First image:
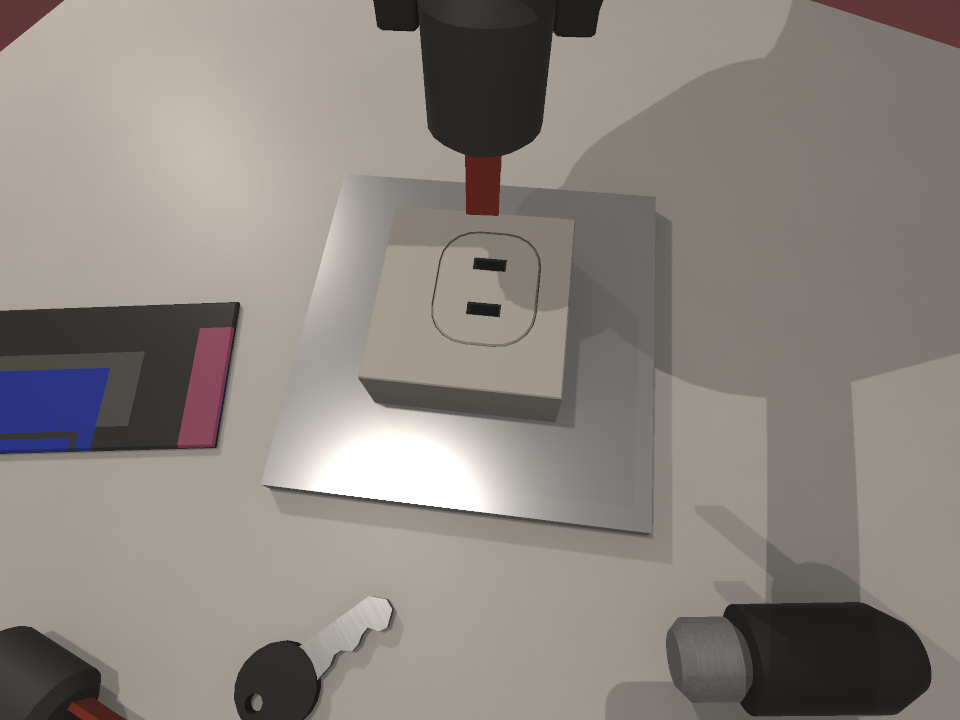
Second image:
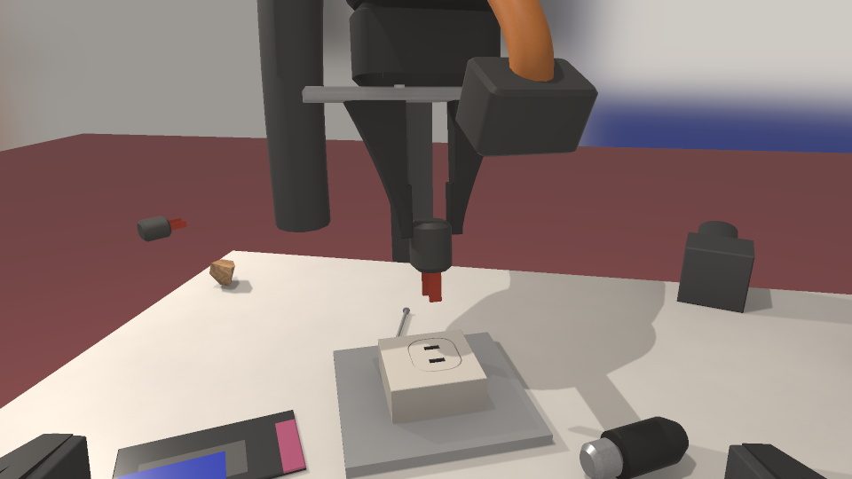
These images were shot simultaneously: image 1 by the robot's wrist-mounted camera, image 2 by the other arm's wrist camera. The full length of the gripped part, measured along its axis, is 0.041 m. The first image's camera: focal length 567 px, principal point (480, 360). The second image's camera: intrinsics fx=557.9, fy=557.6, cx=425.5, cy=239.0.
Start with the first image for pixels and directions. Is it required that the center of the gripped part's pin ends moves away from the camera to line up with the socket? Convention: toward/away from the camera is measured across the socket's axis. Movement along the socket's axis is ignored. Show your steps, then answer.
The first image: bottom at (484, 191), socket at (486, 286)
The second image: bottom at (431, 298), socket at (434, 353)
Let g be the gap along the axis, d the offset away from the first image's camera, and s the offset to the right in the first image
s ≈ 0.7 mm
In the first image it looks 18.9 mm out along the axis: 0.5 g + 0.87 d = 18.9
In the second image it looks 27.9 mm out along the axis: 0.85 g + 0.49 d + 0.2 s = 27.9
Solving: g = 30.1 mm, d = 4.4 mm
Answer: no
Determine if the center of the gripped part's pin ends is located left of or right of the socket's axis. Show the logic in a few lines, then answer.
Bottom at (484, 191), socket at (486, 286)
Gap along the axis ≈ 30.2 mm
Pushed straight in, it lands at (488, 271)
Its miss has a component of 2.8 px right
Scale that way ≈ 4.03 px/mm
Offset = 2.8 / 4.03 = 0.7 mm
Answer: right
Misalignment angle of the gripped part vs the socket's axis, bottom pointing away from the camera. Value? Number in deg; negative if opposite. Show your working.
If it were straight, the gripped part would be seen about 39° from end-on
It's seen about 49° from end-on
Its upper end leans 49 - 39 = 10° away from the camera, so its bottom points toward the camera
Answer: -10
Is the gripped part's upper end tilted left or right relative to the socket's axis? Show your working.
Bottom at (484, 191)
30 mm back along its center line: (486, 40)
If it were straight, that would be at (477, 61)
The difference has a component of 11.0 px right
At about 6.49 px/mm, that's 11.0 / 6.49 = 1.7 mm
Its upper end leans asin(1.7 / 30) = 3° that way, so its bottom points left
Answer: right
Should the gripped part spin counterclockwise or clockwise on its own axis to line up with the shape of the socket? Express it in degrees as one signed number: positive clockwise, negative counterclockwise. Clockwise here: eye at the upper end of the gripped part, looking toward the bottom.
4
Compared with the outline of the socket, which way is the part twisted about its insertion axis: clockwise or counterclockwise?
It's twisted counterclockwise.
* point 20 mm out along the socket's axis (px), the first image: (483, 239)
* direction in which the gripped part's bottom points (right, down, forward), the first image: [-0.01, 0.54, 0.84]
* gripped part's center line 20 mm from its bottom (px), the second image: (430, 260)
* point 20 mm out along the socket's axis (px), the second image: (434, 320)
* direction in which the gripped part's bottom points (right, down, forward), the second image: [0.02, 0.98, 0.17]
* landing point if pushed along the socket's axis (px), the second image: (432, 349)
